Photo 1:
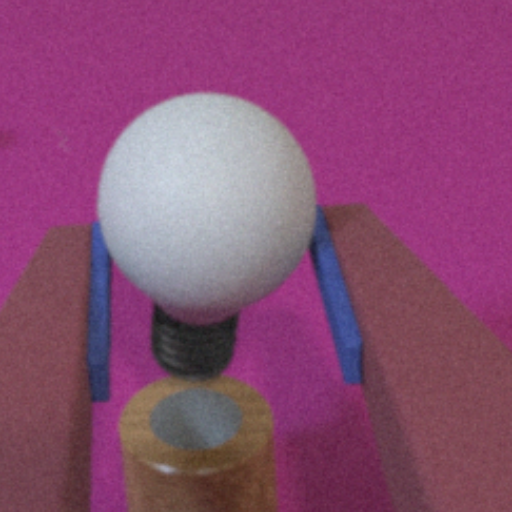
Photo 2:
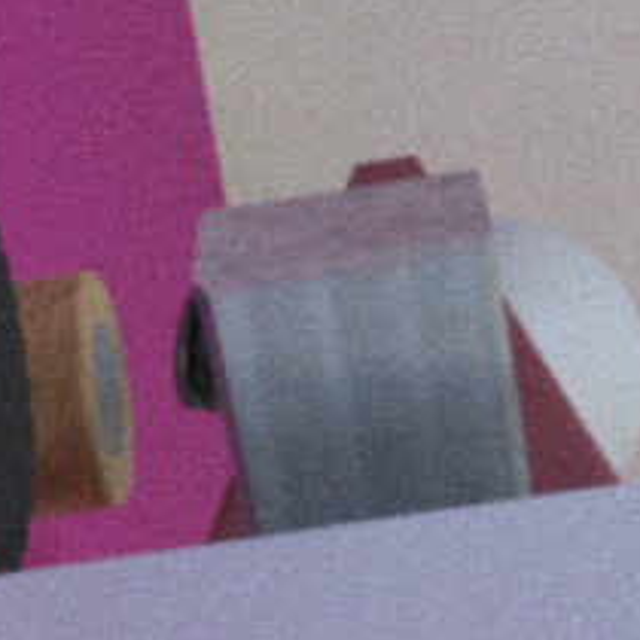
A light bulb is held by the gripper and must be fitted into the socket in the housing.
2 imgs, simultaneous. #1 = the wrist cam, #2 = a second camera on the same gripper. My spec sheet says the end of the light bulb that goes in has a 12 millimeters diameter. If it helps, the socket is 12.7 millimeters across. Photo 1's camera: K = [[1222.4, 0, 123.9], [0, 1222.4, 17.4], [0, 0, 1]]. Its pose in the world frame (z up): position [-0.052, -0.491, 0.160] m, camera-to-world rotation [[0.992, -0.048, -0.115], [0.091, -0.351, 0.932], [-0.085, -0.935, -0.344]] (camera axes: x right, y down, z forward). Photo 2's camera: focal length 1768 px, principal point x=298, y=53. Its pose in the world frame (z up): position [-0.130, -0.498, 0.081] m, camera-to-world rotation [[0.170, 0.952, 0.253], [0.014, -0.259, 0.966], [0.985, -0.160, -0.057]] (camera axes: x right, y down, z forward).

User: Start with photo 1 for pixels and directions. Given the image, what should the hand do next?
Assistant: Swing the light bulb's back end 7° left and 15° away from the camera, pivoting on its leading end. Shift the light bulb 5 mm toward the camera. Then slide it straight in.
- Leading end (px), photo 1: x=192, y=349
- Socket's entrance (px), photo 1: x=195, y=418
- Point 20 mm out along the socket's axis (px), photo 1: x=185, y=292
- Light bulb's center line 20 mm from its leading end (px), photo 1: x=202, y=246
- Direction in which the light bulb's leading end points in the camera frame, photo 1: [-0.03, 0.82, 0.57]
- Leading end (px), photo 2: x=192, y=346
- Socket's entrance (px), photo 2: x=108, y=386
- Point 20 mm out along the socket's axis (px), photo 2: x=329, y=353
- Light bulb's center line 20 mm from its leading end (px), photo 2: x=406, y=365
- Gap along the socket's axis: 7 mm
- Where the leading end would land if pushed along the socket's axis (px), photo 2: x=114, y=358
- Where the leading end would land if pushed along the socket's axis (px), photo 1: x=195, y=393
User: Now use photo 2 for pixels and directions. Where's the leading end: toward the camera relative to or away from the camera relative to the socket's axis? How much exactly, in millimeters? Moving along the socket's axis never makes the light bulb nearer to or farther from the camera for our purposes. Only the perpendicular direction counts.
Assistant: 5 mm away
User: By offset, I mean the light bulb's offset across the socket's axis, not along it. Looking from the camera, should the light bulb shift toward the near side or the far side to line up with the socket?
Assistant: Near side
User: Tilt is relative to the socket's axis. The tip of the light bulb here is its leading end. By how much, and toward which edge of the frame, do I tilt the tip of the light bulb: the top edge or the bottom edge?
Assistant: 13° toward the bottom edge
